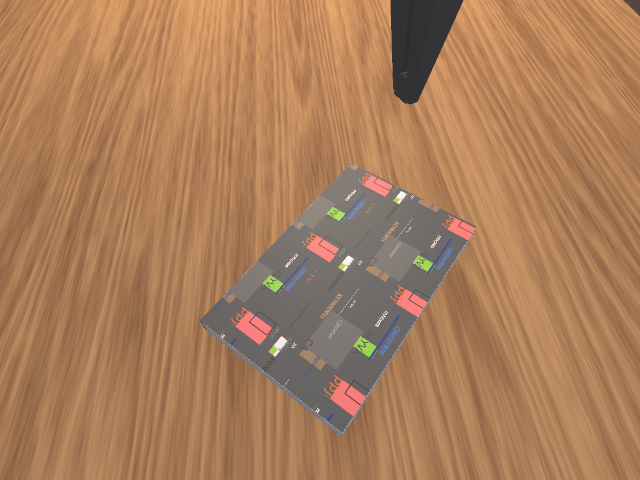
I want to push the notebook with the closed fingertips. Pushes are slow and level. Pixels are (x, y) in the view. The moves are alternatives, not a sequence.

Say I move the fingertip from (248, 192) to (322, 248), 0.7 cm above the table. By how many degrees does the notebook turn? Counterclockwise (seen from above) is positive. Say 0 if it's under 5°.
0

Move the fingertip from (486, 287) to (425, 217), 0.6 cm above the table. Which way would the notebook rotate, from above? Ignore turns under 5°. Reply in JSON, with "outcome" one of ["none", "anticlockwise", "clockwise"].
{"outcome": "anticlockwise"}

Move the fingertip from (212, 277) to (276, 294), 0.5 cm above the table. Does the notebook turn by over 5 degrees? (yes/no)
yes

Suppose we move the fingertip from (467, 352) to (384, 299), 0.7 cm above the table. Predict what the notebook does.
It slides along with almost no turn.

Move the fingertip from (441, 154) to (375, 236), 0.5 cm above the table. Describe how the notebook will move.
It slides along with almost no turn.

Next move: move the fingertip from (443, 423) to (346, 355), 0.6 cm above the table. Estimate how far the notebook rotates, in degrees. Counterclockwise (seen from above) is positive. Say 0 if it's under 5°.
-15

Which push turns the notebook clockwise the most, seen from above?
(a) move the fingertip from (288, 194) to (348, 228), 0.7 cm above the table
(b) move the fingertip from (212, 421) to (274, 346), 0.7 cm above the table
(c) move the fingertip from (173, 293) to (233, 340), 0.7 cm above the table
(a)

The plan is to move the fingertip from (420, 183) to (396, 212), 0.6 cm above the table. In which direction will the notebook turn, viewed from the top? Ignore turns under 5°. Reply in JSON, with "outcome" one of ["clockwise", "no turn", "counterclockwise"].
{"outcome": "no turn"}

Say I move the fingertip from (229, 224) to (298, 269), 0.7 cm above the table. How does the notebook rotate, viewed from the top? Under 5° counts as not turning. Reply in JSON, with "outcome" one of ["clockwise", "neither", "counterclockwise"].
{"outcome": "counterclockwise"}

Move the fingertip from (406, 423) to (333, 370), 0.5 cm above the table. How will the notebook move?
It slides, and turns clockwise by about 15° (seen from above).

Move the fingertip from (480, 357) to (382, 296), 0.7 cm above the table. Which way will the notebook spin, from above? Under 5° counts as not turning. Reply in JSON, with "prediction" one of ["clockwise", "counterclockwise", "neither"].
{"prediction": "neither"}
